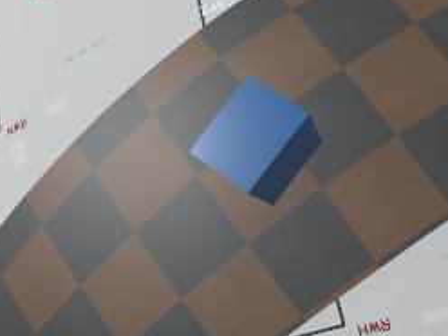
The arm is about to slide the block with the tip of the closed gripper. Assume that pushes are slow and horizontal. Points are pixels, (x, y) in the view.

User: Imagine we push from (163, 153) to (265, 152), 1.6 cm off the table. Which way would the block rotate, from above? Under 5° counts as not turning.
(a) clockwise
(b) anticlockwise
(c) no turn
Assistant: b
